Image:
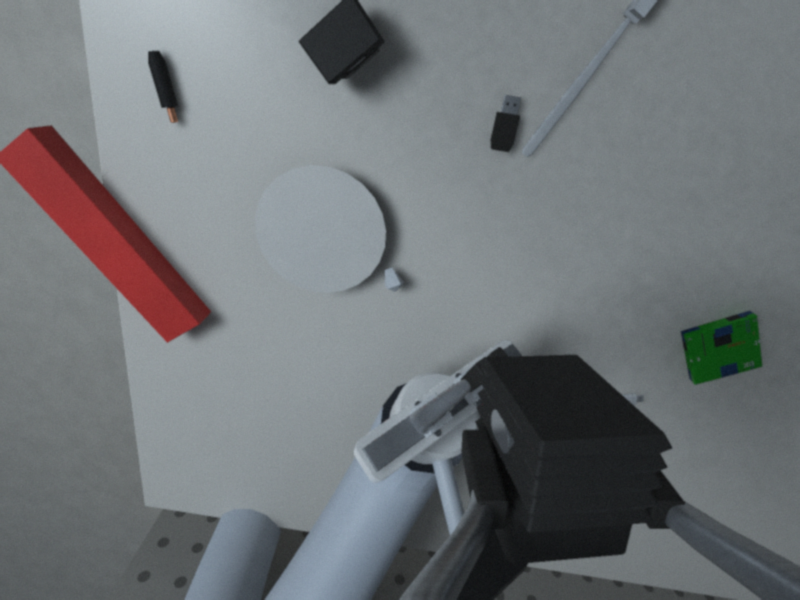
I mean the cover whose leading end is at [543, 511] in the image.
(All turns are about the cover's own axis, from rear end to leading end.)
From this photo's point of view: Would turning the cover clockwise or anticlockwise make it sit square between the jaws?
clockwise
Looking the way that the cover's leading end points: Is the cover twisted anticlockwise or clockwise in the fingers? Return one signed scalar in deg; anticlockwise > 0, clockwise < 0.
6.7
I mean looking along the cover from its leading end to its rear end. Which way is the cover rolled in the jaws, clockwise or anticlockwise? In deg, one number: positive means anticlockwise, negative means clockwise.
-6.7
